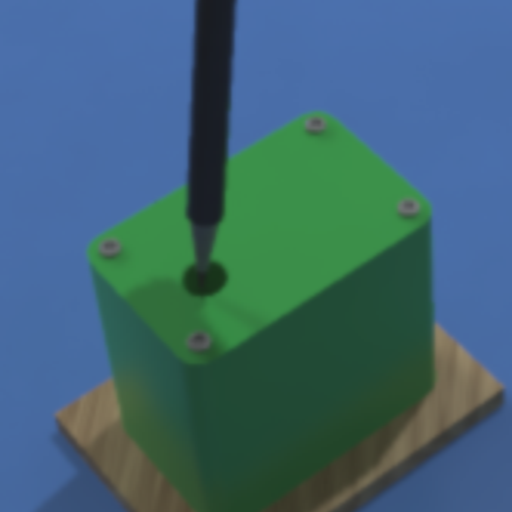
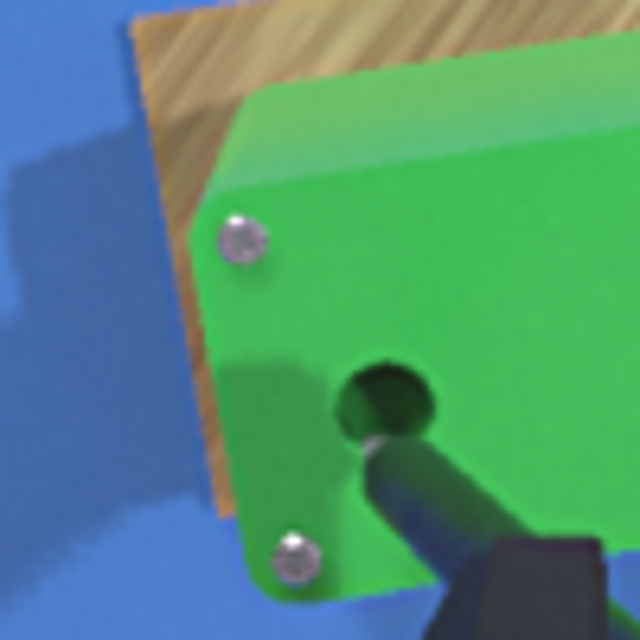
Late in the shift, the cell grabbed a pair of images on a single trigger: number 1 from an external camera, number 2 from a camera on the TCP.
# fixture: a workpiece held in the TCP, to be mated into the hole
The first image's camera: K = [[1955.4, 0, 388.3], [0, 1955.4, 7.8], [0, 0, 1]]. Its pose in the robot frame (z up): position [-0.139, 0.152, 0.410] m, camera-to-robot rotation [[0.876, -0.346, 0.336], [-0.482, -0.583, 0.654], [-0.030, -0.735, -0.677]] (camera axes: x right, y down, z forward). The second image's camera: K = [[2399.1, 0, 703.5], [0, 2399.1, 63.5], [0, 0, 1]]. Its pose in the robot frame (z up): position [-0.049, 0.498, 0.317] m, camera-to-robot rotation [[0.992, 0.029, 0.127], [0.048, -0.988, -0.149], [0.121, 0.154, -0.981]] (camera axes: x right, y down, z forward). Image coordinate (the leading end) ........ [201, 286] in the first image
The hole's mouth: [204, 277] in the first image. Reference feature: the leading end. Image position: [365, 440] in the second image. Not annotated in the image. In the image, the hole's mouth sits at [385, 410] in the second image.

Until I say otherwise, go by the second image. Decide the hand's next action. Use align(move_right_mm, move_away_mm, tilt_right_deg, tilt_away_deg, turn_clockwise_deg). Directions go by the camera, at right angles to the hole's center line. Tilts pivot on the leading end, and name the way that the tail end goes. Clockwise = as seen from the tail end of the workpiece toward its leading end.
align(2.0, -2.9, -12, 7, 0)
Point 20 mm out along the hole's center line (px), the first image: [196, 218]
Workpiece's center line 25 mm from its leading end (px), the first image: [205, 195]
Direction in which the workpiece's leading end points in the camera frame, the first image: [-0.09, 0.86, 0.51]
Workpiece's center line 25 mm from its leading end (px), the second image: [415, 488]
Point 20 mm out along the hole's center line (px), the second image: [383, 471]
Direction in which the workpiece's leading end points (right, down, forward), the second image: [-0.32, -0.03, 0.95]
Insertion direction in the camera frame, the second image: [-0.12, -0.15, 0.98]
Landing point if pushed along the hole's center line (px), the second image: [365, 436]
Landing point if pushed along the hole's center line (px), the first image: [201, 290]
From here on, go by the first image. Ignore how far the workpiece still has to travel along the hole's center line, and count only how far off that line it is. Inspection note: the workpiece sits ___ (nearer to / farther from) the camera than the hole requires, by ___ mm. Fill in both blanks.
Nearer to, 3.4 mm
